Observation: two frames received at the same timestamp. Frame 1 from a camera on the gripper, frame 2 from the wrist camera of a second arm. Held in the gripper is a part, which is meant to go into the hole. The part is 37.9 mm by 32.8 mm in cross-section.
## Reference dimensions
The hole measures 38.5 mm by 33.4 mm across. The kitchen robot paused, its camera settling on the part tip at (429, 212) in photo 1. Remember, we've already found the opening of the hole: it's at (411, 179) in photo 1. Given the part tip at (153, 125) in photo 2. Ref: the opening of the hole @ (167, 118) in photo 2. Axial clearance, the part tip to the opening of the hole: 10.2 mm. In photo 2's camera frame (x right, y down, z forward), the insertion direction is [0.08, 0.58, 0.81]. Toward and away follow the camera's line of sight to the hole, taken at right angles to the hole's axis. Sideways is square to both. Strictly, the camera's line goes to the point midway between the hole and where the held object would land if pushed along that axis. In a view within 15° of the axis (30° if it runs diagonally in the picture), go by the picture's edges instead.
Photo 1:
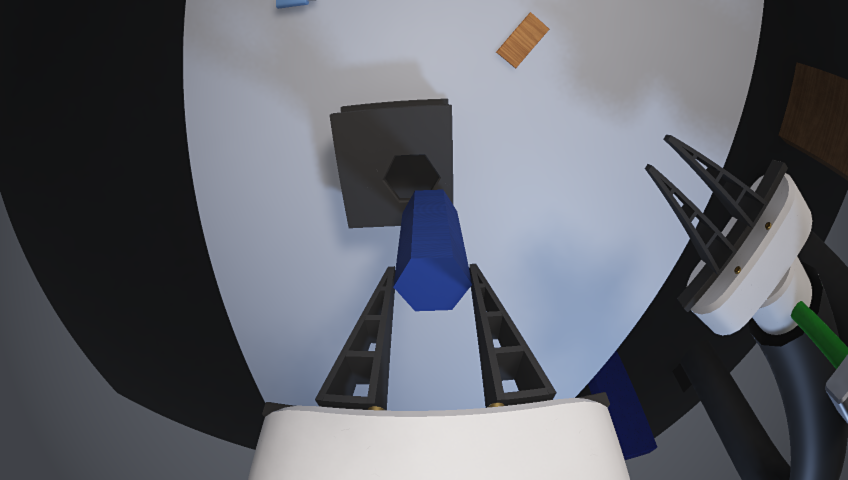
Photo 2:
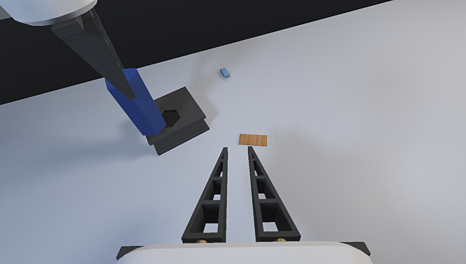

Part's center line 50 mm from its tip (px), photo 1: (431, 252)
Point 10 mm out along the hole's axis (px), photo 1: (410, 184)
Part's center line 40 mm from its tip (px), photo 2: (139, 105)
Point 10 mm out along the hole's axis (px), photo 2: (164, 113)
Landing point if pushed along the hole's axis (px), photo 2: (156, 129)
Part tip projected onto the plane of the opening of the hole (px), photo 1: (429, 205)
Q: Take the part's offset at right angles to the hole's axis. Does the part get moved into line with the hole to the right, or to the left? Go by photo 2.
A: right
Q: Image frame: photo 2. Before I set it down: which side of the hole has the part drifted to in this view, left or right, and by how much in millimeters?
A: Left, 22 millimeters
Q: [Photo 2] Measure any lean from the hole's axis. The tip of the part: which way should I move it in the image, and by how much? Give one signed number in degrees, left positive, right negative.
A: -2°
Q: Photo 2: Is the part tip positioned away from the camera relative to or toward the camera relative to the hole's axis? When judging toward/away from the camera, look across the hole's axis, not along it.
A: Toward
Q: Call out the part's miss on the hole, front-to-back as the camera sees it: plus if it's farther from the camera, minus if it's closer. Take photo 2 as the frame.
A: -10 mm
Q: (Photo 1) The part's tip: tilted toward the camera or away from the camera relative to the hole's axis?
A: Away
